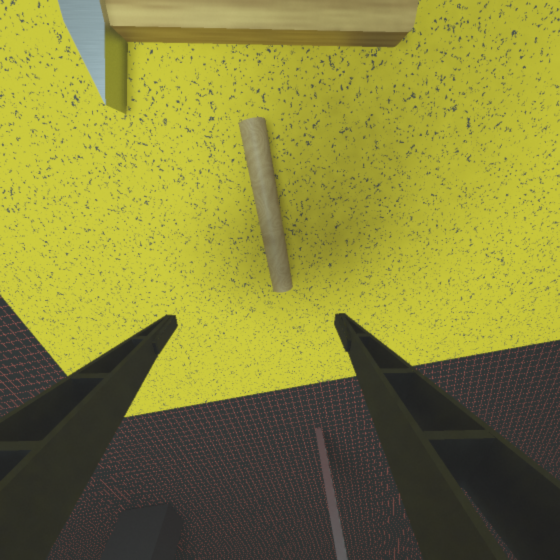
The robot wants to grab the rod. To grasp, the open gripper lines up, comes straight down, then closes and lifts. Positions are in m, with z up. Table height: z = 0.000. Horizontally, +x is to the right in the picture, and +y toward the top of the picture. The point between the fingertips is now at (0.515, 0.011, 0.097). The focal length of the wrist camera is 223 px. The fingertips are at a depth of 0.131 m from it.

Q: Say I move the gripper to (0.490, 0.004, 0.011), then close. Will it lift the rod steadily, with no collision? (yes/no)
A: no

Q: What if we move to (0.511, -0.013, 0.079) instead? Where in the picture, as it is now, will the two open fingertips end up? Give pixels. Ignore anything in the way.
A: (188, 334) and (318, 332)

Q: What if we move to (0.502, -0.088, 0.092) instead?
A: (186, 423) and (303, 421)

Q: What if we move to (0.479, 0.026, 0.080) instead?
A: (124, 286) and (272, 285)

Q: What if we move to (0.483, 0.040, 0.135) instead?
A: (33, 315) and (282, 313)

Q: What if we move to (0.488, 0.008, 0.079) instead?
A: (146, 309) and (286, 308)

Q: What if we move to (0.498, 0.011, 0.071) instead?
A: (166, 299) and (300, 298)

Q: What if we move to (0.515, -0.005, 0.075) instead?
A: (193, 322) and (324, 320)

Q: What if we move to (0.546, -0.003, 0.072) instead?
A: (238, 316) and (366, 315)
